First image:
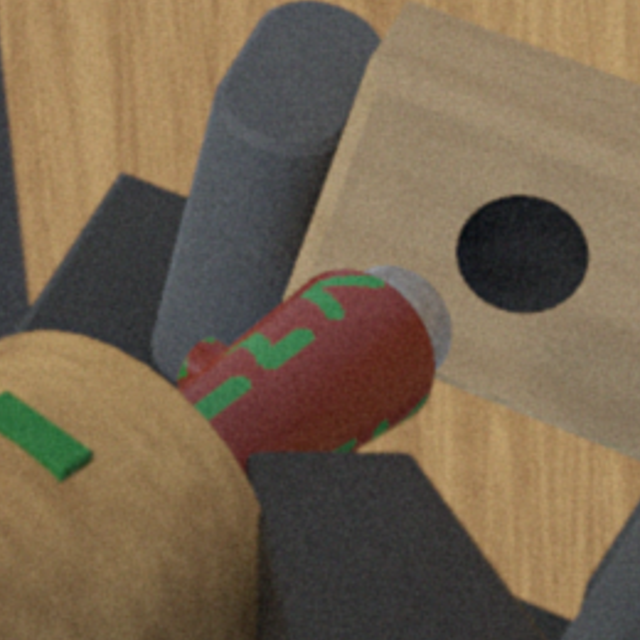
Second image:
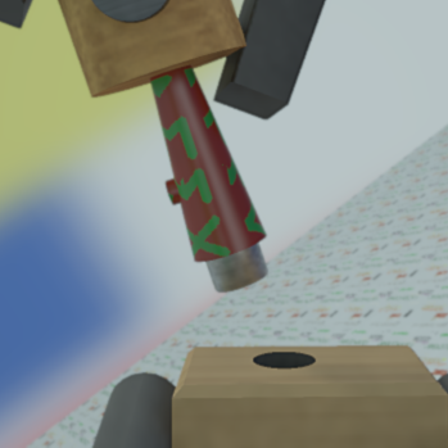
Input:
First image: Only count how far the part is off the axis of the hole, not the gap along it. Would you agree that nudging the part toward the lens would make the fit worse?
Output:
No
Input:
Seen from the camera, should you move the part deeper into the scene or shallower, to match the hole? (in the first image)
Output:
Shallower
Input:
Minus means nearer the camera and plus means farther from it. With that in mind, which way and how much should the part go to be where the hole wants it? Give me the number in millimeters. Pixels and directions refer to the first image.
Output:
-1.7 mm
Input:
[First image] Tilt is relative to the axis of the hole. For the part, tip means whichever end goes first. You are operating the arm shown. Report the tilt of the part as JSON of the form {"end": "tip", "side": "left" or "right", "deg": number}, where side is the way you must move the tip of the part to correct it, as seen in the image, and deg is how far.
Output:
{"end": "tip", "side": "left", "deg": 19}
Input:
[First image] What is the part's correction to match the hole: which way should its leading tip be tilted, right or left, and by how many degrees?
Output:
Left, 19 degrees
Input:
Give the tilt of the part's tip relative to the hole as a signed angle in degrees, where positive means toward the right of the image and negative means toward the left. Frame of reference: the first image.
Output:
+19°
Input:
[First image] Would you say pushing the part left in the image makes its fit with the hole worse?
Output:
Yes
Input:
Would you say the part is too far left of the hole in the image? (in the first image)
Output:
Yes
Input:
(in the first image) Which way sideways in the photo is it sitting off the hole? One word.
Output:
left
